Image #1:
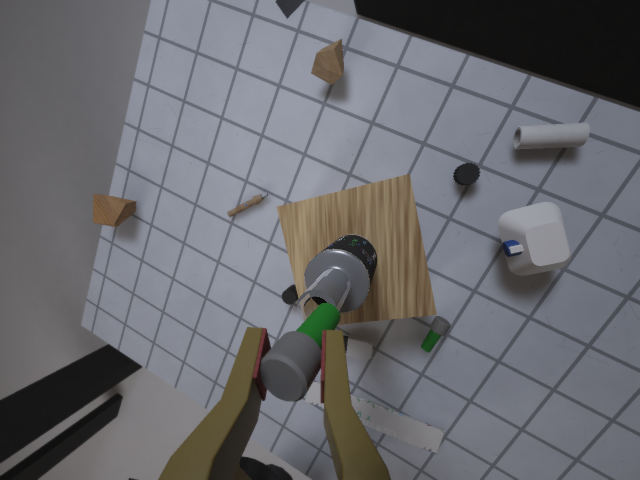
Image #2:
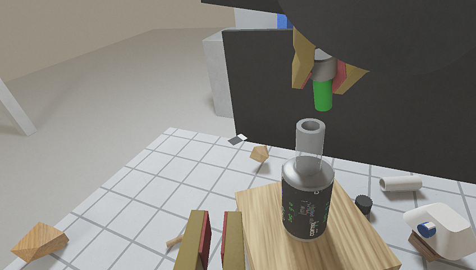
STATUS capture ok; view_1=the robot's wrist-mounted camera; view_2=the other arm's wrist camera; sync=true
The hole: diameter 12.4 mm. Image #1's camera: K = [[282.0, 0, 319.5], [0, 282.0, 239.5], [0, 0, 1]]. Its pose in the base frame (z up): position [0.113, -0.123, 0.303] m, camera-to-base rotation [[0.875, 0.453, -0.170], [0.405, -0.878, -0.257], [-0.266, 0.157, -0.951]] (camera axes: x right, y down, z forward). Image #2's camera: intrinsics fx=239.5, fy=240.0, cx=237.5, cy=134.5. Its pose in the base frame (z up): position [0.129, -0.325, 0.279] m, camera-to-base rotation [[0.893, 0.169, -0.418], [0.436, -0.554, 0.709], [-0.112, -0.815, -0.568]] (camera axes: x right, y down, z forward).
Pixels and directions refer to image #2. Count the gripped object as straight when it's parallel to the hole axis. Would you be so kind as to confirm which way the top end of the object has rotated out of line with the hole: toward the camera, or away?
Toward
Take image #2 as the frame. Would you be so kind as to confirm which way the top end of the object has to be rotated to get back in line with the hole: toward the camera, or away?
Away
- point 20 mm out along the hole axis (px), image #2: [312, 99]
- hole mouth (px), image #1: [316, 309]
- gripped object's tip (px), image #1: [328, 314]
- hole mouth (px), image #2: [310, 125]
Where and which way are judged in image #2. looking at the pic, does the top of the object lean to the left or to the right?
left
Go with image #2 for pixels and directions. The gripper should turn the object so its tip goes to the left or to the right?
So the tip goes to the left.
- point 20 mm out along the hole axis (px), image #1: [302, 329]
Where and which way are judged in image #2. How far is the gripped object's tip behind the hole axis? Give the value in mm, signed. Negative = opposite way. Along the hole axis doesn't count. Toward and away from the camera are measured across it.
5.9
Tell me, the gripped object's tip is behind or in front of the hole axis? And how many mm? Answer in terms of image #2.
behind, 5.9 mm
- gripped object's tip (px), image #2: [323, 106]
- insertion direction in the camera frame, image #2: [0.11, 0.82, 0.57]
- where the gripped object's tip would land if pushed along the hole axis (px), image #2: [321, 121]
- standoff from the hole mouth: 11.9 mm
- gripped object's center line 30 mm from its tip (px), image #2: [322, 65]
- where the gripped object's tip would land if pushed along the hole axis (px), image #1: [334, 303]
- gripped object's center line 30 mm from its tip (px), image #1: [292, 363]
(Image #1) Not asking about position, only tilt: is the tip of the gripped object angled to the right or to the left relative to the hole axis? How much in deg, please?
right, 8 degrees
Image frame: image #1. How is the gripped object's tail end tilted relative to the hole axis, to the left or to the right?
left
